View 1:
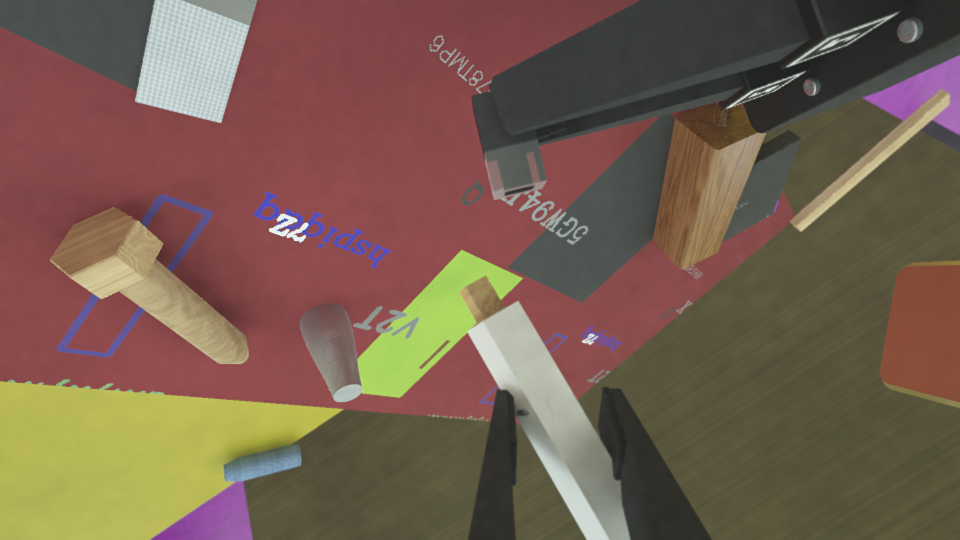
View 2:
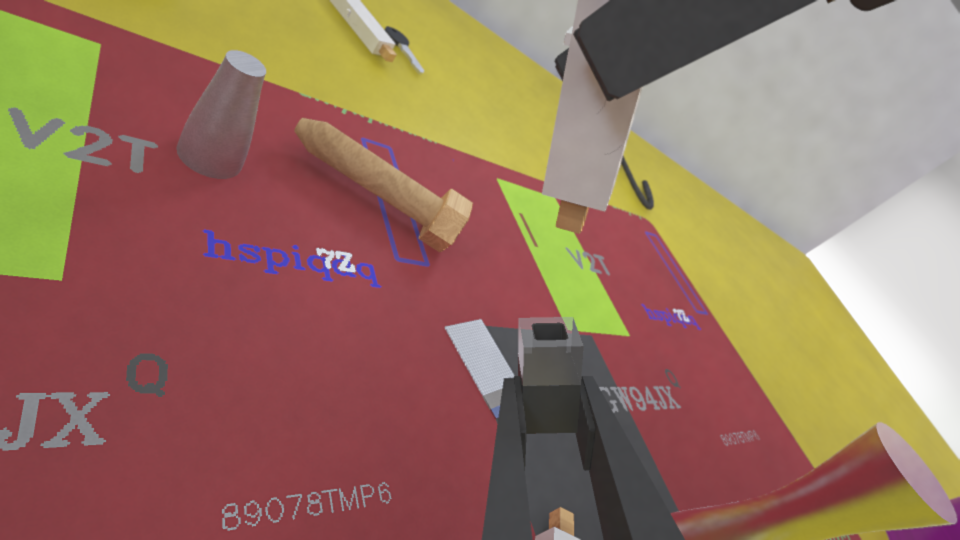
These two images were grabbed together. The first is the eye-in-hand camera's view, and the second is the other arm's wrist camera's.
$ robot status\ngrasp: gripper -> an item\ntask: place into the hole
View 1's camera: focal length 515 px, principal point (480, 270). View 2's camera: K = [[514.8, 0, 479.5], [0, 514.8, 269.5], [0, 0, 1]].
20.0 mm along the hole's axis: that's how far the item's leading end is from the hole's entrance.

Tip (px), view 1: (472, 283)
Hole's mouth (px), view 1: (519, 190)
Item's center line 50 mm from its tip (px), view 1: (581, 471)
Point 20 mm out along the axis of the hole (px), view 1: (537, 268)
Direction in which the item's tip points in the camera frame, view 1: [-0.50, -0.86, 0.10]
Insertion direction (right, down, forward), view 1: [-0.23, -0.97, 0.00]
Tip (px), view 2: (570, 224)
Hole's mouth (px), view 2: (549, 331)
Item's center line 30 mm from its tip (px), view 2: (598, 105)
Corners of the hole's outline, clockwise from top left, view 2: (532, 323), (562, 323), (567, 339), (535, 339)
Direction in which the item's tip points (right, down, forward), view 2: [-0.08, 0.75, 0.65]
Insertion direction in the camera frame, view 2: [0.02, 0.91, 0.41]
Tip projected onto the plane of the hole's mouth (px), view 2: (566, 297)
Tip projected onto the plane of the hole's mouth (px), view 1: (453, 202)
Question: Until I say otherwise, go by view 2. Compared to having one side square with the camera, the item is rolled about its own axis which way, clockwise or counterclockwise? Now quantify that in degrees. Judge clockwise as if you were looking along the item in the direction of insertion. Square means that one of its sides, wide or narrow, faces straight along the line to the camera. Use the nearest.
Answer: Clockwise, 5.9°
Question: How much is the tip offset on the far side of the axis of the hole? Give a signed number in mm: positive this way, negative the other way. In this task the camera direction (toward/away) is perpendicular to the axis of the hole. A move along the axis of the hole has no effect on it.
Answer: +17.5
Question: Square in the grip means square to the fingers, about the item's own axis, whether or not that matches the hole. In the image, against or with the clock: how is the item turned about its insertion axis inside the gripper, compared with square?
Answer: with the clock
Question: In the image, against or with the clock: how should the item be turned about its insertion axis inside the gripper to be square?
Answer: against the clock
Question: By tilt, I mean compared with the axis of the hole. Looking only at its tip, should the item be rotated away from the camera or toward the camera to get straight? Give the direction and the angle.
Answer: Toward the camera, 16.1°
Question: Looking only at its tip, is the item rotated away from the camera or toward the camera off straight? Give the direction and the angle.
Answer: Away from the camera, 16.1°
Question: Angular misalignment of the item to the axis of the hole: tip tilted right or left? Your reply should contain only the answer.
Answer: Left
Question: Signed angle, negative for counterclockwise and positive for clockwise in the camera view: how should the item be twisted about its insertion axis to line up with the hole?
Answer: -21.3°
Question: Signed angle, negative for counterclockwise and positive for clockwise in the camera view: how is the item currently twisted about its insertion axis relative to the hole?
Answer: 21.3°
